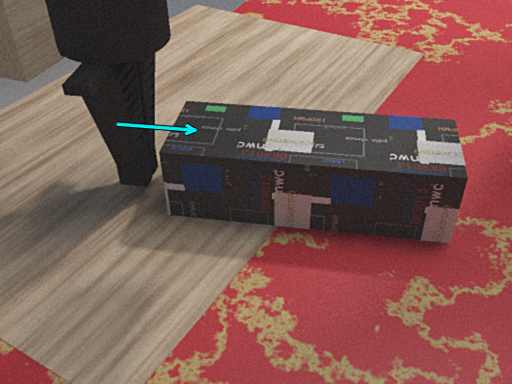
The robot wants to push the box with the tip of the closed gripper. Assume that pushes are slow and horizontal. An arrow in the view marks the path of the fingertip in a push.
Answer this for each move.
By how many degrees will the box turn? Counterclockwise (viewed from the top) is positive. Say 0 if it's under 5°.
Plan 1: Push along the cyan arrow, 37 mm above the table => 0
